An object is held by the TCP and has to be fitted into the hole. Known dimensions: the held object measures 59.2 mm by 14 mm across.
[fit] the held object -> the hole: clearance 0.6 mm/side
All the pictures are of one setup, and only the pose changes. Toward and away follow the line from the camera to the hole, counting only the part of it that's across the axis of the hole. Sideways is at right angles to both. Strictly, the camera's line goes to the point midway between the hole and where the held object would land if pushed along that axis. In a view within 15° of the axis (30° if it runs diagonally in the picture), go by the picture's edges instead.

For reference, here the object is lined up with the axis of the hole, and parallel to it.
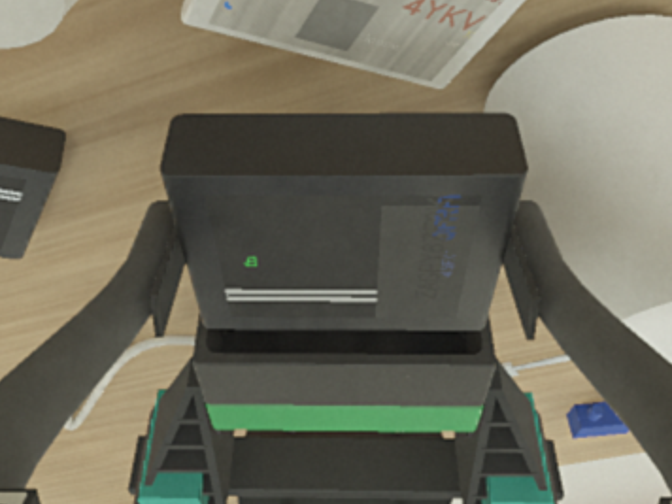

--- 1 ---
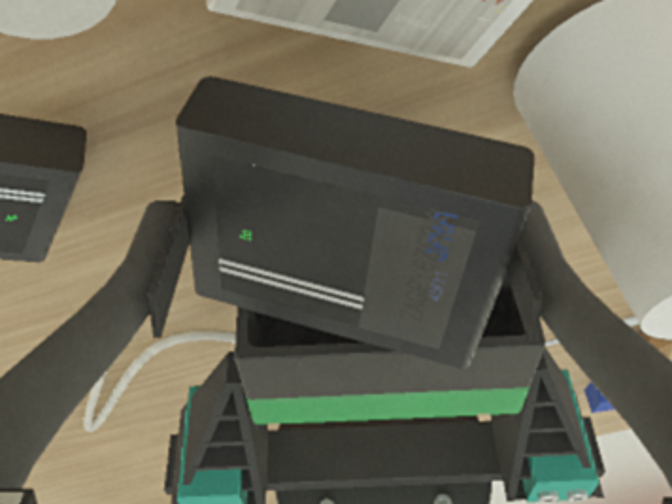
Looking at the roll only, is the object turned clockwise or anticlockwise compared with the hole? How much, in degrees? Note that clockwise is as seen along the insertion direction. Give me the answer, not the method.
Clockwise, 17°
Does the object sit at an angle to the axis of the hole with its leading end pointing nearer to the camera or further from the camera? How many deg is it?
Nearer, 4°
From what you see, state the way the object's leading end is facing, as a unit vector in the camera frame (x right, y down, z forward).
[-0.05, 0.75, 0.66]

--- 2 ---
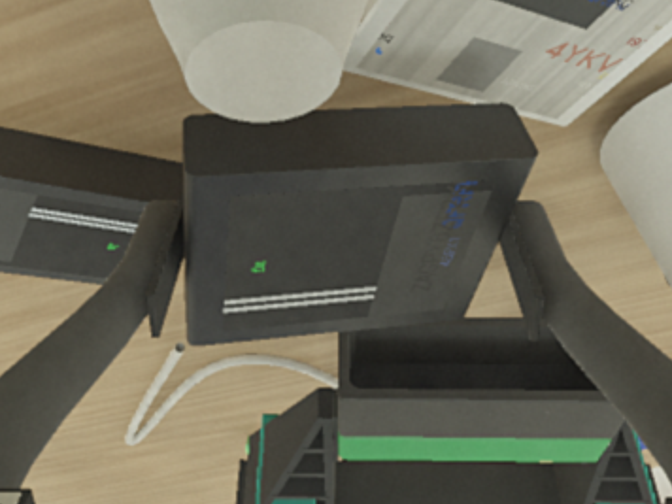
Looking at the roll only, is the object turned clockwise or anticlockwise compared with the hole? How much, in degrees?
Anticlockwise, 11°
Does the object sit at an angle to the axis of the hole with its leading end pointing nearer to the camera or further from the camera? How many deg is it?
Nearer, 4°
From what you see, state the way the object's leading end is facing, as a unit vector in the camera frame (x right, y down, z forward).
[-0.11, 0.75, 0.65]

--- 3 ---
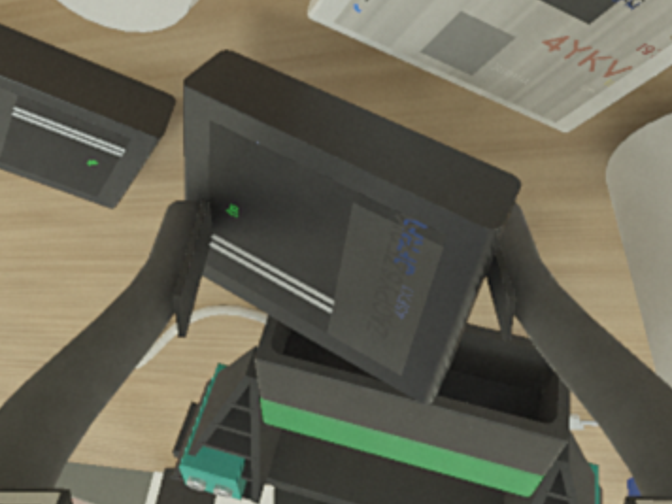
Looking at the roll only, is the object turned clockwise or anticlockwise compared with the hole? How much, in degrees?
Clockwise, 15°
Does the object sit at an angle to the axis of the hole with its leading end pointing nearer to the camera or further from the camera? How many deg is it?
Nearer, 8°
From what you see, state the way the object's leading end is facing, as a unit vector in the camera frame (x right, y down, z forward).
[-0.11, 0.78, 0.61]

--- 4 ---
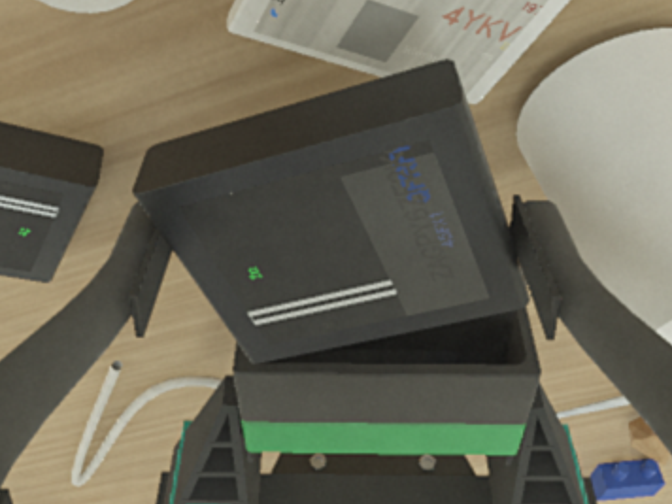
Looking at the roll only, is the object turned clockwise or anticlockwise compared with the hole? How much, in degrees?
0°
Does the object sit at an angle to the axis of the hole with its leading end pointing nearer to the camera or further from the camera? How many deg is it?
Nearer, 3°
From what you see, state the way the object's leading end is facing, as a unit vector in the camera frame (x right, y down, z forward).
[0.36, 0.78, 0.51]

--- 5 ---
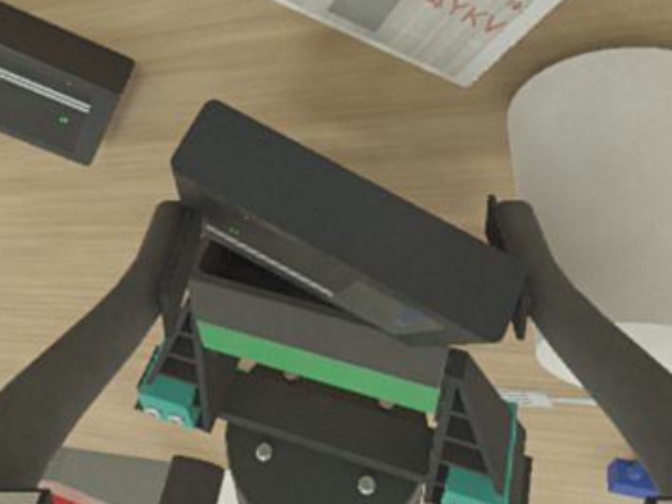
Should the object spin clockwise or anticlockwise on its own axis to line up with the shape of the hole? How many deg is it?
Anticlockwise, 9°
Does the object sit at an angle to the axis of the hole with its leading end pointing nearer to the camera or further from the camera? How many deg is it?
Further, 26°
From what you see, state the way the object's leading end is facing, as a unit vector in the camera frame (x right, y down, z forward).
[-0.13, 0.35, 0.93]

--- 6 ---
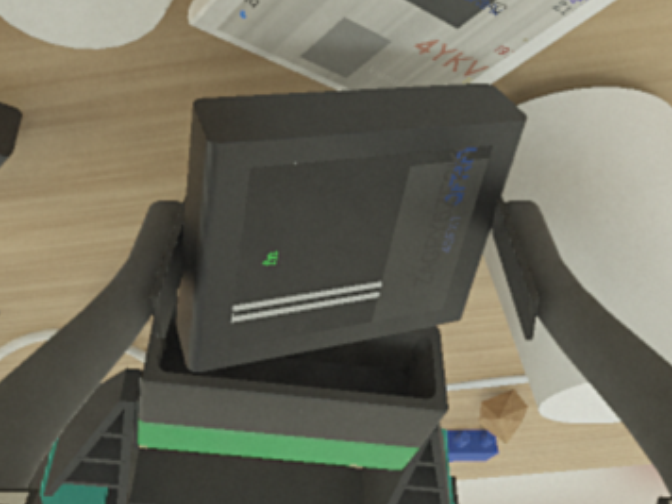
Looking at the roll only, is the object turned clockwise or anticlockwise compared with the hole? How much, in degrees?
Anticlockwise, 19°
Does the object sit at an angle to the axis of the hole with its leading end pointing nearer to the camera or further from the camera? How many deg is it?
Nearer, 14°
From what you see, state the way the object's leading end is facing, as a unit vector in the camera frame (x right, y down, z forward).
[-0.14, 0.87, 0.47]

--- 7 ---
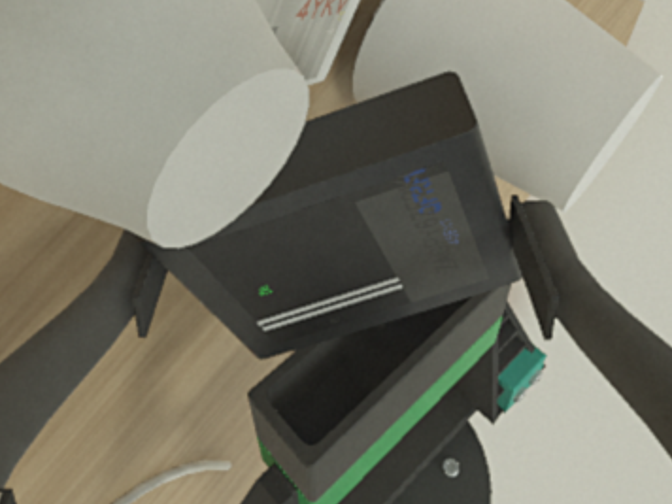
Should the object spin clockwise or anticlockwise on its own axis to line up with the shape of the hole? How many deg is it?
Anticlockwise, 34°
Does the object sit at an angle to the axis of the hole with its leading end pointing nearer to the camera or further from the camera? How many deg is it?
Further, 5°
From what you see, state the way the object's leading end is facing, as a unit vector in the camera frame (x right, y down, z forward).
[0.34, 0.65, 0.68]
